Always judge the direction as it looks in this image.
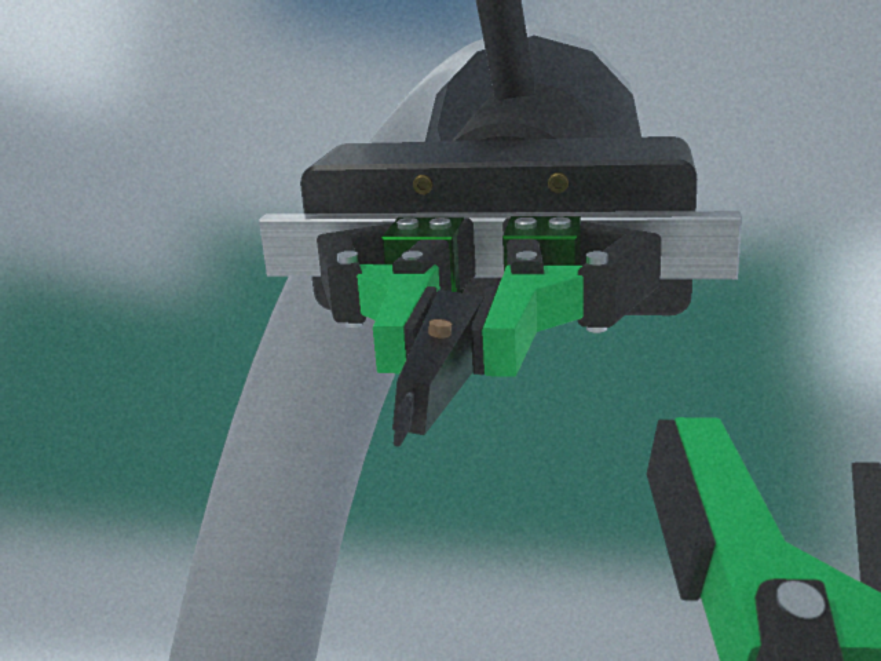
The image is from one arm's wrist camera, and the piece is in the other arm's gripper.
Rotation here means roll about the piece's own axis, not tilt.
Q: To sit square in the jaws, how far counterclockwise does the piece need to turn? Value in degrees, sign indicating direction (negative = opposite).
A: 9
